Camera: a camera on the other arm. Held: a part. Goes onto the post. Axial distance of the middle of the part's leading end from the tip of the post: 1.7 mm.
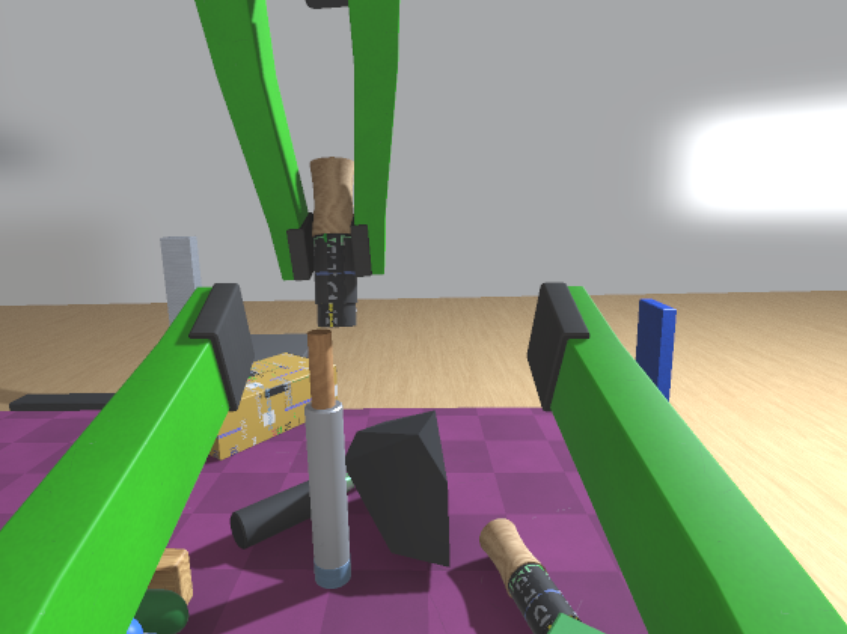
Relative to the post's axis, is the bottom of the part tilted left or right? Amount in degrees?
1 degree left
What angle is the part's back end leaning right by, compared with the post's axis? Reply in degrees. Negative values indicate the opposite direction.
1
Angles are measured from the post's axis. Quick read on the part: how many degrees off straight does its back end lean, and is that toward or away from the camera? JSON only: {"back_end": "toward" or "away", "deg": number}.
{"back_end": "away", "deg": 12}
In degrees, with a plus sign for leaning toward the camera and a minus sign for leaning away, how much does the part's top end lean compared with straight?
-12°
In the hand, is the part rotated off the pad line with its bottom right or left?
left
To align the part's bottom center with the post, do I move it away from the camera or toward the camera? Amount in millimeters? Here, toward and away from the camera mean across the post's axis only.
Can't tell exactly from this view: probably between 3.0 mm toward and 8.0 mm away. I'd look again from closer, or from another side.
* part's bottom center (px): [337, 326]
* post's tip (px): [319, 332]
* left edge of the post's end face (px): [307, 332]
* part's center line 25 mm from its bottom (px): [335, 267]
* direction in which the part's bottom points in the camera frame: [0.03, 1.00, -0.01]
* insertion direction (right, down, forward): [0.03, 0.98, 0.19]
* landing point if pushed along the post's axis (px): [337, 330]
